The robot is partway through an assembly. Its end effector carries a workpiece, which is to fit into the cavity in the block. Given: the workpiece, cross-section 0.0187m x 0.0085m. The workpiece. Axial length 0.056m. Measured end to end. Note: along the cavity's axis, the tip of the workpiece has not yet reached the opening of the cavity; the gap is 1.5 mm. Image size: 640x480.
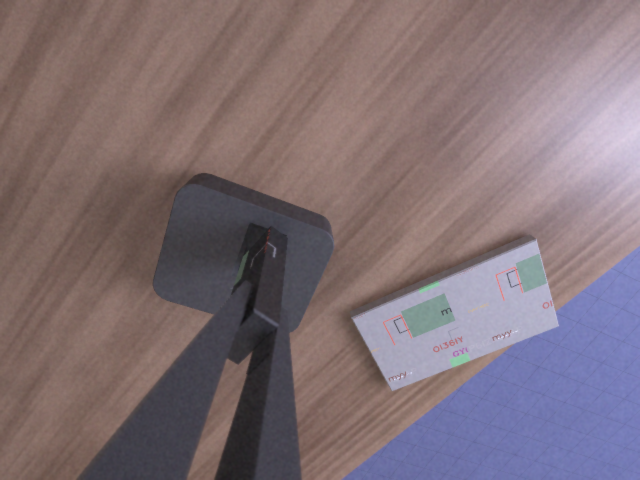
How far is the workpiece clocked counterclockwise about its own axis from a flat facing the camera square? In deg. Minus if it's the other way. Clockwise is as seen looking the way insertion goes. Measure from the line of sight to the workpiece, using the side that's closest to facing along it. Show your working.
Across its tip, its midline runs from (258, 241) to (272, 252)
Square to the camera, that would run from (256, 245) to (274, 248)
So it's rolled about 27° clockwise
Final answer: -27

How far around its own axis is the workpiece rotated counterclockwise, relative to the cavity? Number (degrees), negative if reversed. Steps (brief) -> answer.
Across its tip, its midline runs from (258, 241) to (272, 252)
Matched to the cavity, that would run from (256, 244) to (273, 249)
So it's rolled about 19° clockwise
Final answer: -19

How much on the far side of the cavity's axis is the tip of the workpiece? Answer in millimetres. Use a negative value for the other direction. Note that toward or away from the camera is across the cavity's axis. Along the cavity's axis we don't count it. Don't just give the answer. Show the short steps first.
Tip at (265, 247), cavity at (258, 255)
Gap along the axis ≈ 1.5 mm
Pushed straight in, it lands at (265, 245)
Its miss has a component of 11.5 px closer to the camera
Scale that way ≈ 2.17 px/mm
Offset = 11.5 / 2.17 = 5.3 mm
Final answer: -5.3

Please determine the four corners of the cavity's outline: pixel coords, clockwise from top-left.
(253, 228), (280, 237), (263, 281), (236, 273)

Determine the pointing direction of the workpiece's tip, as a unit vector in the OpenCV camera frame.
[-0.04, -0.44, 0.90]
